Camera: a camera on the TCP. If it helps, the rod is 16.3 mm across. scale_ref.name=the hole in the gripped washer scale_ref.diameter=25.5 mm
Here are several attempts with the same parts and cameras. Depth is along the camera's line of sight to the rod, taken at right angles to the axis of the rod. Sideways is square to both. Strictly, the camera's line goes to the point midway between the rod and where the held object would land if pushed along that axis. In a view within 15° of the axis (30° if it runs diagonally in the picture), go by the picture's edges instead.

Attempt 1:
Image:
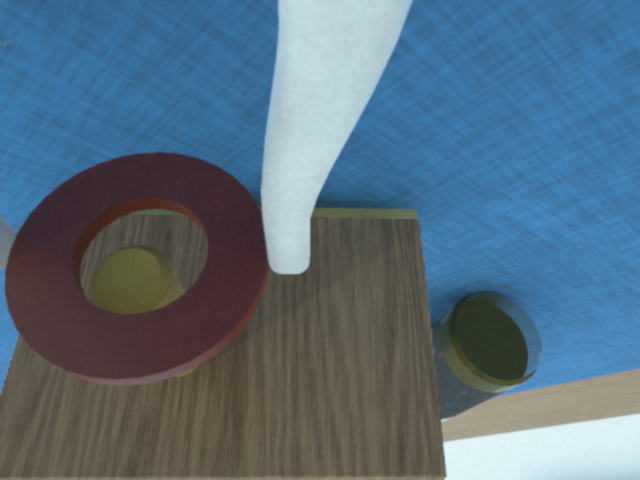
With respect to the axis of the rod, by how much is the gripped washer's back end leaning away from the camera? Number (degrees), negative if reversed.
0
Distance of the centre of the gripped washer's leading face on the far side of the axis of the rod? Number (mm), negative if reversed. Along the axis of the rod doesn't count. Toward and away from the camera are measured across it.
0.5
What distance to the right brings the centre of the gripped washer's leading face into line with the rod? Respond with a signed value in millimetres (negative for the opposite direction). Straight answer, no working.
-4.2
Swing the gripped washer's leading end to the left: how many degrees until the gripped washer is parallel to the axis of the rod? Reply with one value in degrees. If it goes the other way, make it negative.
0

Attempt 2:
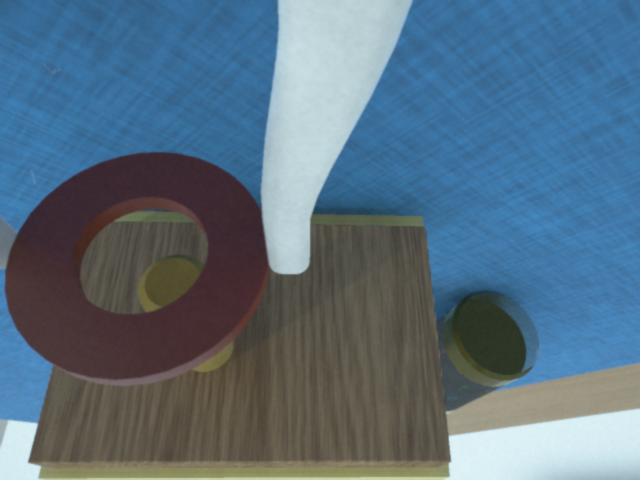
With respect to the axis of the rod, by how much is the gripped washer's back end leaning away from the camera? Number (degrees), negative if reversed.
0
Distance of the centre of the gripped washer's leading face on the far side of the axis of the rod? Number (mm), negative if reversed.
-0.4
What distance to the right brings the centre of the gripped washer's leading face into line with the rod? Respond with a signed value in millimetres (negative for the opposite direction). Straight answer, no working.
2.6
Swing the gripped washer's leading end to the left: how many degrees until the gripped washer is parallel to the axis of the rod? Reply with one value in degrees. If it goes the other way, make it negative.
0

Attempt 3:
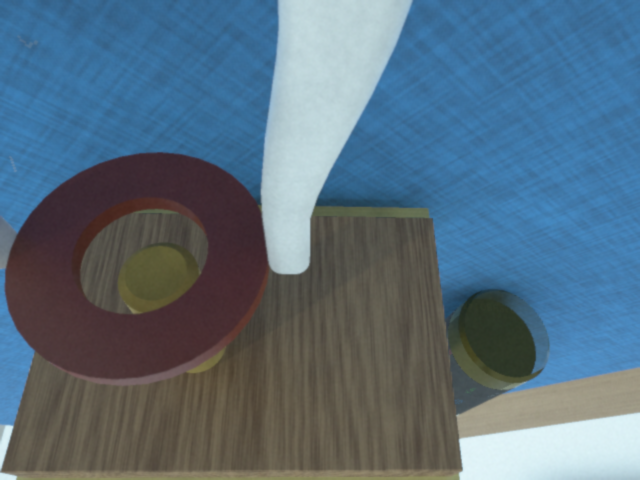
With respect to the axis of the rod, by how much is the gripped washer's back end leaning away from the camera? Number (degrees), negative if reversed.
0
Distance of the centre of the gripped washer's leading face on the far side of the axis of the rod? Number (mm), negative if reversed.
2.0
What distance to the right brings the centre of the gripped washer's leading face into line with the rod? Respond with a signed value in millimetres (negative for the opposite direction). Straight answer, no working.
0.6
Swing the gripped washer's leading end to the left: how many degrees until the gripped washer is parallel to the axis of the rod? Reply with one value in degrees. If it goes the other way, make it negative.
0

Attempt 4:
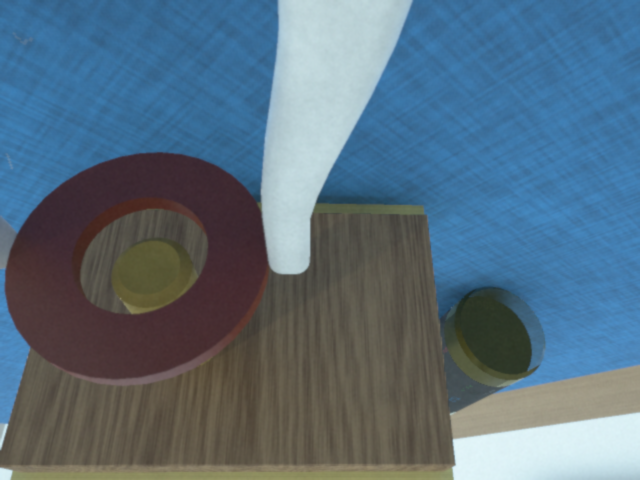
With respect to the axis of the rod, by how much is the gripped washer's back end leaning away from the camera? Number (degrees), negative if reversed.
0
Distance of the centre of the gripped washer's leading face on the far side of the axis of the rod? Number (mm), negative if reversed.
0.0
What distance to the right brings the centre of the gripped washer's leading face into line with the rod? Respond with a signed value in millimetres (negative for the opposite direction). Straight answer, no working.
0.0
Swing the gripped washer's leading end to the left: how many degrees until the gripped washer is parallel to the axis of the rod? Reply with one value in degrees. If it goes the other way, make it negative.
0
